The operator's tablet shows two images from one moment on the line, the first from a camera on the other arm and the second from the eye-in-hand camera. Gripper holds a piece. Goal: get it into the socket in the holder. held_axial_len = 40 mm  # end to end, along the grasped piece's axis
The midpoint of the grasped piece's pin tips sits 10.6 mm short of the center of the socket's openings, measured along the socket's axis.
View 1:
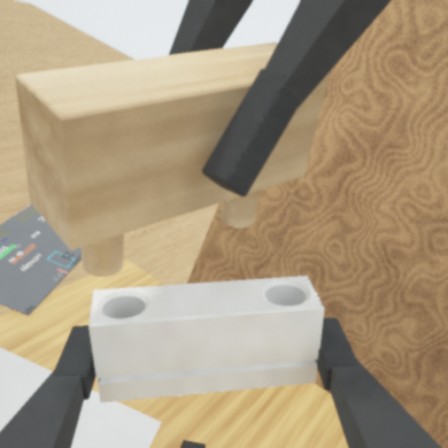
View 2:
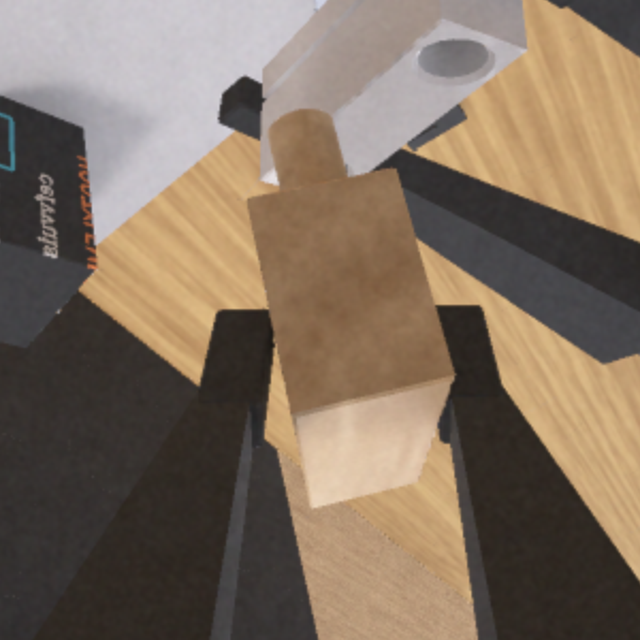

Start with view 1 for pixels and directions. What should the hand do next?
Swing the piece's rear end 6 degrees left and 10 degrees to the far side, pivoting on its leading end. Twist it 31 degrees clockwise, as seen from its rear end. Shift the piece 0.007 m right and 0.009 m to the near side. Then push it straight in.
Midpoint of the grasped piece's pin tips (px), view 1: (175, 240)
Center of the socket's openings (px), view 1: (206, 298)
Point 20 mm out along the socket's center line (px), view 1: (204, 219)
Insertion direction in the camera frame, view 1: [-0.01, 0.86, 0.51]
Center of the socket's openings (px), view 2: (380, 123)
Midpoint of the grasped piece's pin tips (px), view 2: (305, 188)
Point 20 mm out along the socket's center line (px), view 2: (384, 244)
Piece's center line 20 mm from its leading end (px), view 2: (335, 314)
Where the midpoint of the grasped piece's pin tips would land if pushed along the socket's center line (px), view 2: (305, 125)
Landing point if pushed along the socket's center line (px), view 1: (177, 278)
